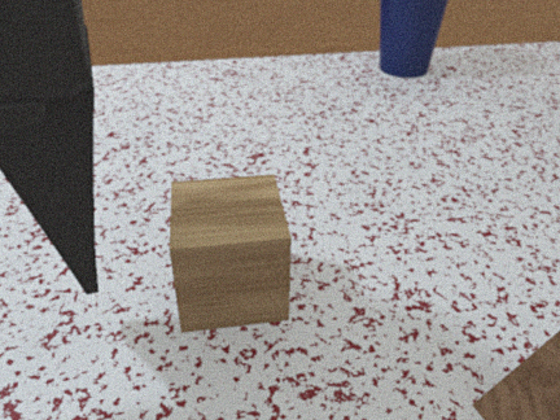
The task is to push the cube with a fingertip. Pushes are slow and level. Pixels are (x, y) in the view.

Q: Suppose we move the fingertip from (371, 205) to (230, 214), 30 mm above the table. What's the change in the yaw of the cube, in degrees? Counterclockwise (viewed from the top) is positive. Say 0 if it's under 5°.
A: 30
